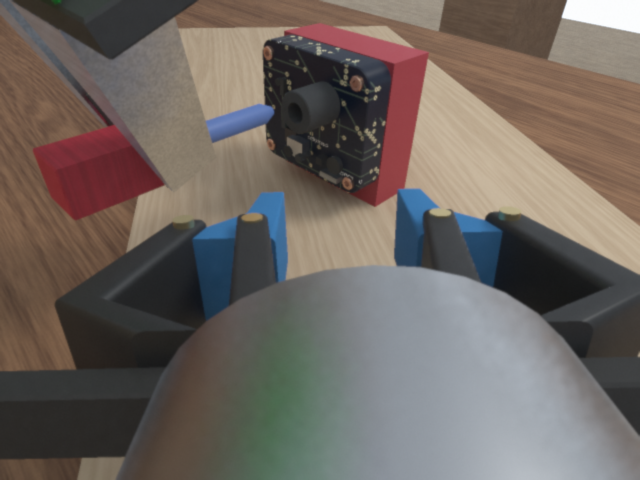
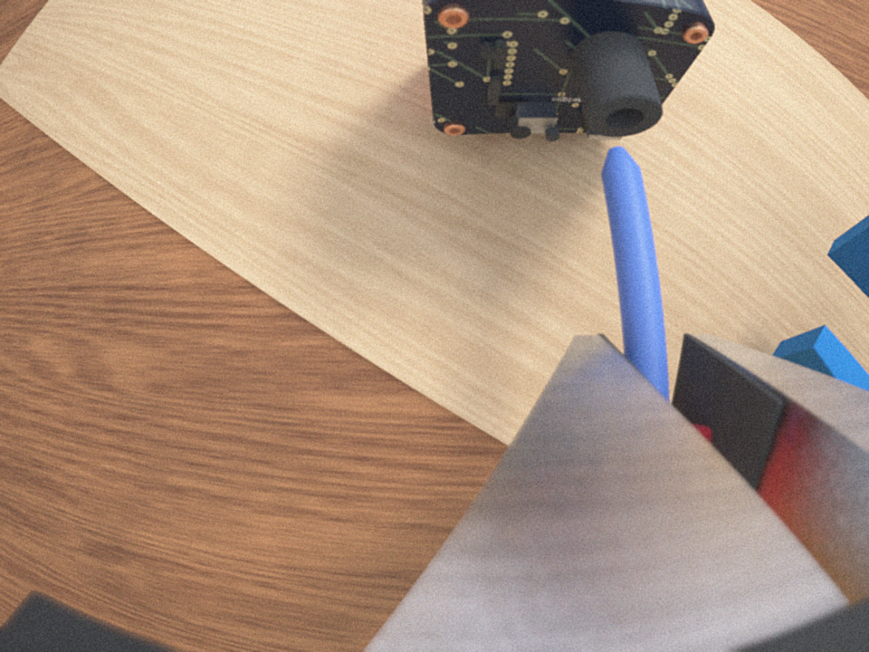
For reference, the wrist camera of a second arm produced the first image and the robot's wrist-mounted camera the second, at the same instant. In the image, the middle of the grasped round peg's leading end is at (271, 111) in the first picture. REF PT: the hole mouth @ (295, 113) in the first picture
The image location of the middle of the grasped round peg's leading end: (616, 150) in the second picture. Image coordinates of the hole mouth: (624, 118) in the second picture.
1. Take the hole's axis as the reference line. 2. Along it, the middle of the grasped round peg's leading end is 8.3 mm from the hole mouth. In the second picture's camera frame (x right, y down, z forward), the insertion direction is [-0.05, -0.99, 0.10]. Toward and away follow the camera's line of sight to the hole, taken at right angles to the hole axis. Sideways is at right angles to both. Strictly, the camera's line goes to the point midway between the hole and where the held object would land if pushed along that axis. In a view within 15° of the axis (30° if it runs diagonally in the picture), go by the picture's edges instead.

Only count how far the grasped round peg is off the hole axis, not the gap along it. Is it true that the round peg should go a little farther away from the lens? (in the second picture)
Yes

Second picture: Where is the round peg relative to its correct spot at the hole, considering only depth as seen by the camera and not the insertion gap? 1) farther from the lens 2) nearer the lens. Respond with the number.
2

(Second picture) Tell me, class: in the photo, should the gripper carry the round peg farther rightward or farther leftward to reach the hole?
It should carry it farther rightward.

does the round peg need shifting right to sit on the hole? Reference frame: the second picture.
yes

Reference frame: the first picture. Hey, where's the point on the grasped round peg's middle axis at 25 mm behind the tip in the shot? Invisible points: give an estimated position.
(215, 130)

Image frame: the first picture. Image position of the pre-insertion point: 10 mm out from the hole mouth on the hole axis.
(275, 120)

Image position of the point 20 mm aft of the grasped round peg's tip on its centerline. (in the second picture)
(634, 253)

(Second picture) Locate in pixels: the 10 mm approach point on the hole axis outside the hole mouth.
(635, 163)

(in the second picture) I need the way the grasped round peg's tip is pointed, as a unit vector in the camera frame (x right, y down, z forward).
[-0.05, -0.99, 0.10]

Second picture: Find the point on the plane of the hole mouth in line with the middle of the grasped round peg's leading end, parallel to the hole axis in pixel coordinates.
(607, 113)

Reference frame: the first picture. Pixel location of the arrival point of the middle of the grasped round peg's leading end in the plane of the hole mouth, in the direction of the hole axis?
(287, 105)

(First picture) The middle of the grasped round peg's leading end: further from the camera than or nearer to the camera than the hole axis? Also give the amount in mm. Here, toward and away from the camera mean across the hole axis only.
further, 2.9 mm
